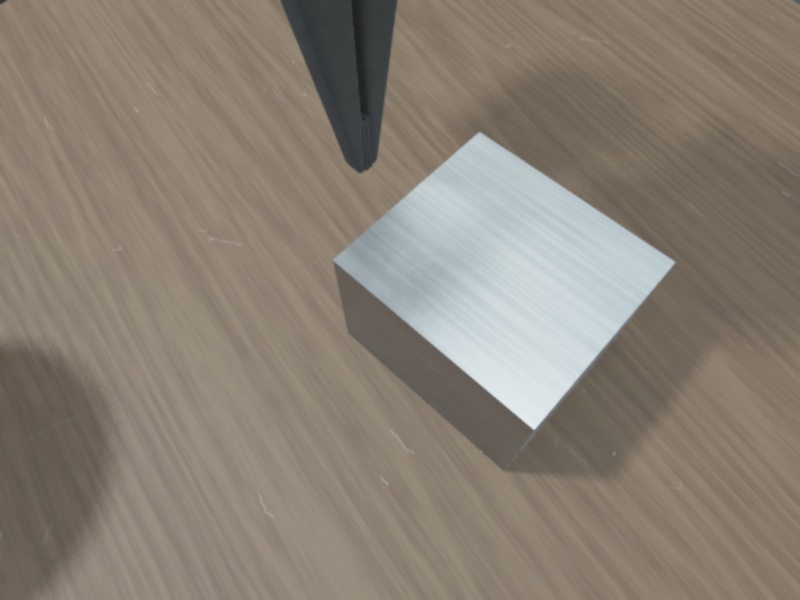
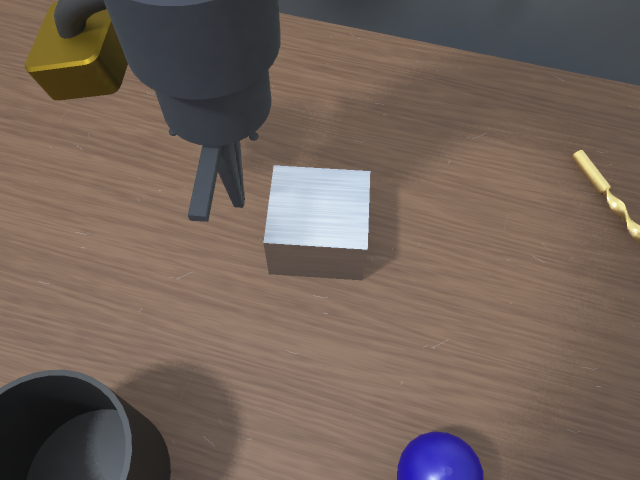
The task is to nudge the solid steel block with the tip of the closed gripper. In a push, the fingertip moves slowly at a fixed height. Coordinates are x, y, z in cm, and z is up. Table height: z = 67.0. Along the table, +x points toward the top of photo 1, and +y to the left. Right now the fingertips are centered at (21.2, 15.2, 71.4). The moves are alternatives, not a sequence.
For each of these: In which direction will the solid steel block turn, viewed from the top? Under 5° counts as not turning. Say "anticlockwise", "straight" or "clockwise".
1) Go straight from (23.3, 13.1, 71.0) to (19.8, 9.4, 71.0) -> clockwise
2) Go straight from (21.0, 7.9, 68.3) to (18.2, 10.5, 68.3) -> straight
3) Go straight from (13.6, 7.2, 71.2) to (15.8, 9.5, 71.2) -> straight
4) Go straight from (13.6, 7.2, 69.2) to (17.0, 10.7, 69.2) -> straight
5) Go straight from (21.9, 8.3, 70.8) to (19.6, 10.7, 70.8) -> anticlockwise
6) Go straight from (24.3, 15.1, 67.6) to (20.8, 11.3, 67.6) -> clockwise
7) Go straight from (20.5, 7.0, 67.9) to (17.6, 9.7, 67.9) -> clockwise
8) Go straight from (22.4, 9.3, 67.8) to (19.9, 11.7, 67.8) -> anticlockwise
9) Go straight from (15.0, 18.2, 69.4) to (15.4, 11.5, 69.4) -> anticlockwise
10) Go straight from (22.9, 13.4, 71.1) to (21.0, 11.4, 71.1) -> clockwise
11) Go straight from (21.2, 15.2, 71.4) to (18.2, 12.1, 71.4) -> straight
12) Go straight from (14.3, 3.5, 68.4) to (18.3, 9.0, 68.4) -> anticlockwise
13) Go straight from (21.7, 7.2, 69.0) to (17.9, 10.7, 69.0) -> straight
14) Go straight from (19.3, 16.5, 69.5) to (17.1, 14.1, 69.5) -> anticlockwise
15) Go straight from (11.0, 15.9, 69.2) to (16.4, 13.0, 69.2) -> clockwise
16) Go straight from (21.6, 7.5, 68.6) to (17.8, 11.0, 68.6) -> straight
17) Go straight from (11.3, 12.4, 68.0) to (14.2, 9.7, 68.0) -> anticlockwise
